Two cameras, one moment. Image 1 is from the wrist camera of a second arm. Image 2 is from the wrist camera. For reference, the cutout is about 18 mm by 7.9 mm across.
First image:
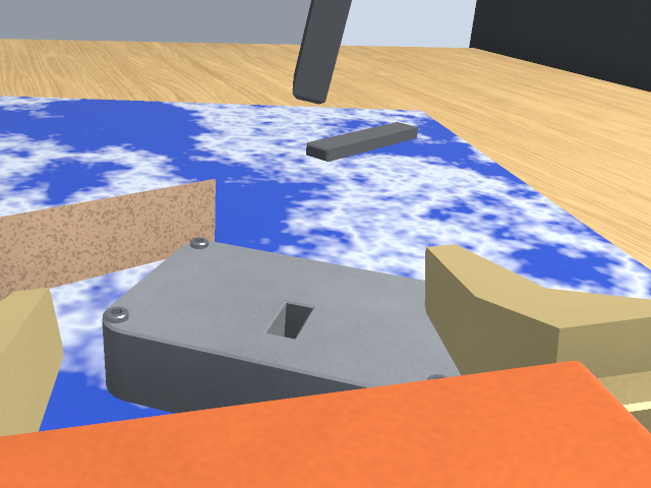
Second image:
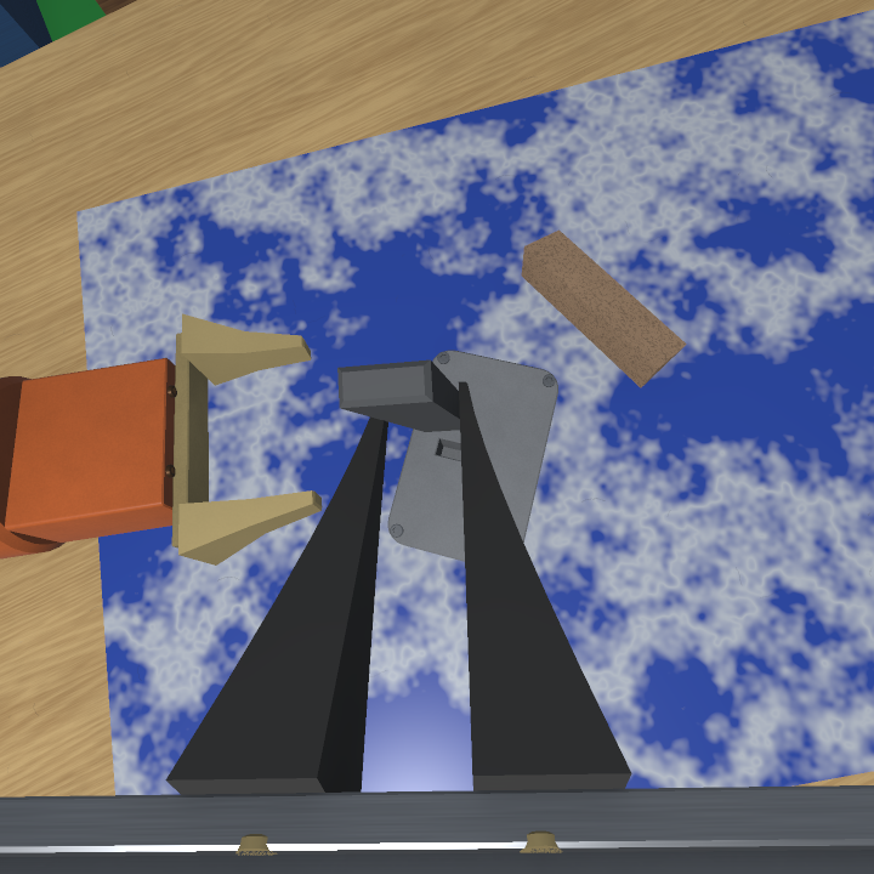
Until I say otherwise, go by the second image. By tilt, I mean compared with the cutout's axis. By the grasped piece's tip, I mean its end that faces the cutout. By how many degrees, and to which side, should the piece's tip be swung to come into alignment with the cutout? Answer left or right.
2.8 degrees, left
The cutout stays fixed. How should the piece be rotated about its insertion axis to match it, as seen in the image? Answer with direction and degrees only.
clockwise 16.8 degrees
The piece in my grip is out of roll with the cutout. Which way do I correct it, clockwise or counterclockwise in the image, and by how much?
Clockwise, by 16.8°.
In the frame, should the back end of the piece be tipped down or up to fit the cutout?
up
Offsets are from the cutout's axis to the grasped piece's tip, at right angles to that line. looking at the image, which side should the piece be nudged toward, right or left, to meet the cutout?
left
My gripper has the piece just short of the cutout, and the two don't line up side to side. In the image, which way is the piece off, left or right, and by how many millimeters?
Right, 1.6 mm
